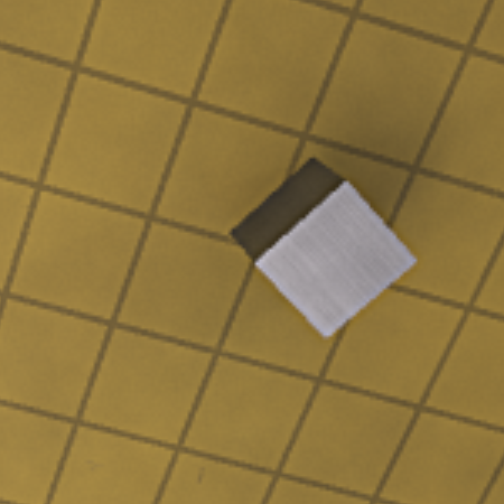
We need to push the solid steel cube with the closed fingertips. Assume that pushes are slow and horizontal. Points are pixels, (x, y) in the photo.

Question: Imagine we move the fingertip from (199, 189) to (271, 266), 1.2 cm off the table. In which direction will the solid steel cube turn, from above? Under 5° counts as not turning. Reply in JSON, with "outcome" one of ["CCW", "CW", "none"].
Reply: {"outcome": "CCW"}
